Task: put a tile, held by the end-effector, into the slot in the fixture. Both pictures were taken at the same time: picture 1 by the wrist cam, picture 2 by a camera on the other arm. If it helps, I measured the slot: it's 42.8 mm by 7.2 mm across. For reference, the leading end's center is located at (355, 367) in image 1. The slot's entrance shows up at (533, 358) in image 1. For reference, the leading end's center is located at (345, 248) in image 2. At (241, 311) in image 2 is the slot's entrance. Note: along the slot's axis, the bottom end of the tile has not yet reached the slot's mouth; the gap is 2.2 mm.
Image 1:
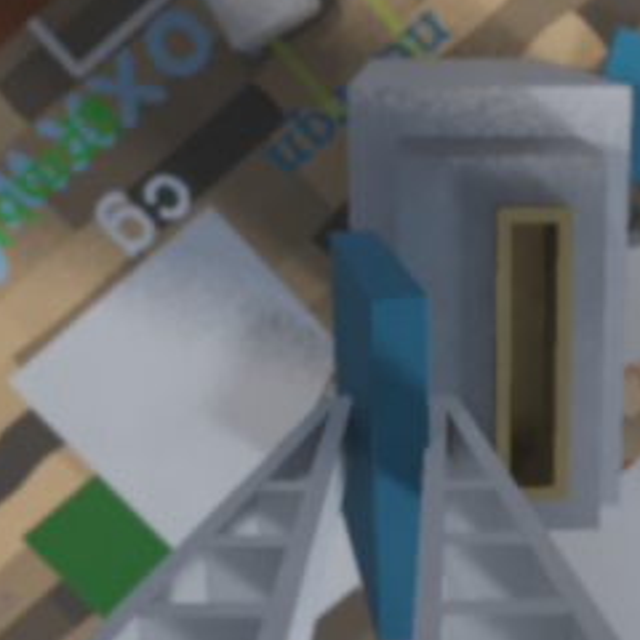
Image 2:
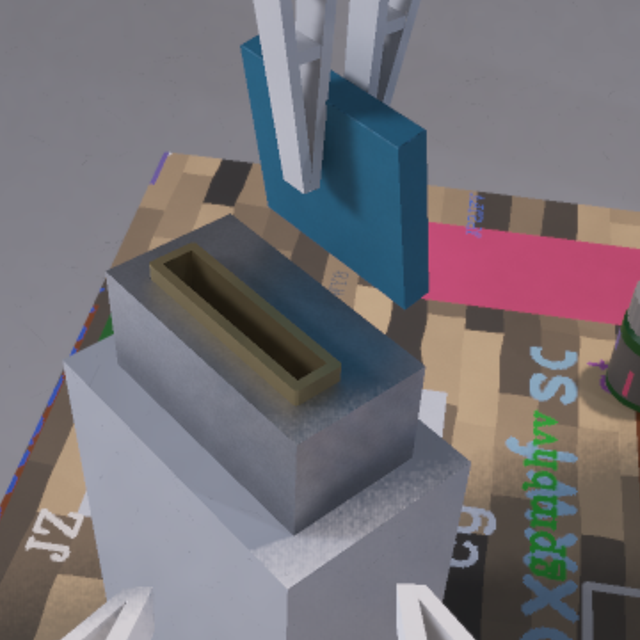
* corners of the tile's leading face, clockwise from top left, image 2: (268, 207), (291, 191), (429, 292), (405, 310)
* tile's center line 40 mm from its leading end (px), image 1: (400, 471)
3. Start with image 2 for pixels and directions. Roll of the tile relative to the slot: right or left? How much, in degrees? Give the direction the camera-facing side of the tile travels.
right, 0.4 degrees
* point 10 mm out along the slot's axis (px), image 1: (541, 379)
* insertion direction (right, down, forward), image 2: [-0.05, 0.69, 0.72]
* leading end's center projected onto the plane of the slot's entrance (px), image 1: (356, 362)
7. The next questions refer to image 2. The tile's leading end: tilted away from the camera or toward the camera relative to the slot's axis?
away
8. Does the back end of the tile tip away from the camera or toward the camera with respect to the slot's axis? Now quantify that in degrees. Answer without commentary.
toward, 7.1 degrees
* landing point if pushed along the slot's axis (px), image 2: (344, 256)
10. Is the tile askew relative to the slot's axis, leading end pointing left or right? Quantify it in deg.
right, 7.3 degrees
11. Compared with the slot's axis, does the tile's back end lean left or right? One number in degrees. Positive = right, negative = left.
-7.3
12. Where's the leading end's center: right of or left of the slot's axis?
right
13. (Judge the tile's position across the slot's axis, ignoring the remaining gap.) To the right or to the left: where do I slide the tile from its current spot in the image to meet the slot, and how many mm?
To the left, 21 mm
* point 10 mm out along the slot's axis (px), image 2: (240, 271)
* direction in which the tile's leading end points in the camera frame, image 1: [-0.22, -0.16, 0.96]
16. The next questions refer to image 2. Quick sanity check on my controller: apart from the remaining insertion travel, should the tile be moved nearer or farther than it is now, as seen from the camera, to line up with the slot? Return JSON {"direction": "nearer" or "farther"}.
{"direction": "nearer"}
